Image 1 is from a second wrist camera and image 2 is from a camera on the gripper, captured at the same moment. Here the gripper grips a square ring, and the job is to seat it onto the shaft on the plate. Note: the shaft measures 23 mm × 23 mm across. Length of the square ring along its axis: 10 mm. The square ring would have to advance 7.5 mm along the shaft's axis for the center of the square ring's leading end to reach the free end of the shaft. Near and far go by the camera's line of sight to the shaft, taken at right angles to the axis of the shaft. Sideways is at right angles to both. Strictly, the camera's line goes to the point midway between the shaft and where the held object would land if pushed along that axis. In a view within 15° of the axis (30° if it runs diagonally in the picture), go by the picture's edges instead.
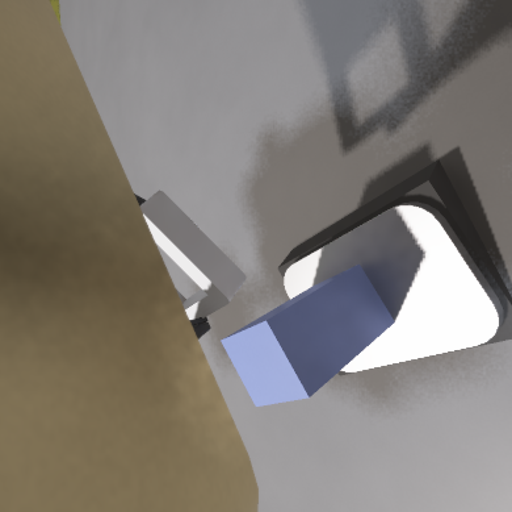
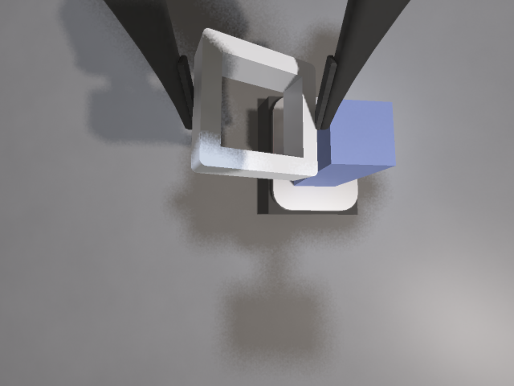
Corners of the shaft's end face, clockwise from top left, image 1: (220, 340), (266, 320), (309, 397), (256, 406)
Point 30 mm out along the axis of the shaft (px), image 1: (184, 420)
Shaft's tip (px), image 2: (362, 132)
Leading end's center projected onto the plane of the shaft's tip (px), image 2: (248, 130)
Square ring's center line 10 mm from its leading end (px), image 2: (265, 108)
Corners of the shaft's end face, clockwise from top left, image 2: (329, 98), (392, 102), (396, 165), (331, 163)
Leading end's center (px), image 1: (177, 258)
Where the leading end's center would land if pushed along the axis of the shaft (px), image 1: (195, 251)
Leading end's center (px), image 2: (249, 121)

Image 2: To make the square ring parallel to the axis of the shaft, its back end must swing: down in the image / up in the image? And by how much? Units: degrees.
Up, 1°
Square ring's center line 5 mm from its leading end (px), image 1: (167, 268)
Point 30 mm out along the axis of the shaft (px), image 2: (432, 83)
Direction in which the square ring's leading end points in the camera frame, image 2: [-0.44, 0.09, 0.90]
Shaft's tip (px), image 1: (260, 366)

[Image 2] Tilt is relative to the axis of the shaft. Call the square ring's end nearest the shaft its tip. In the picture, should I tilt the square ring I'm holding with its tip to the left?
No

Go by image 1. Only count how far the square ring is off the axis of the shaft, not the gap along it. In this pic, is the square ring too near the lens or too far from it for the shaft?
Too far

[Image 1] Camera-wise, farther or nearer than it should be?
Farther
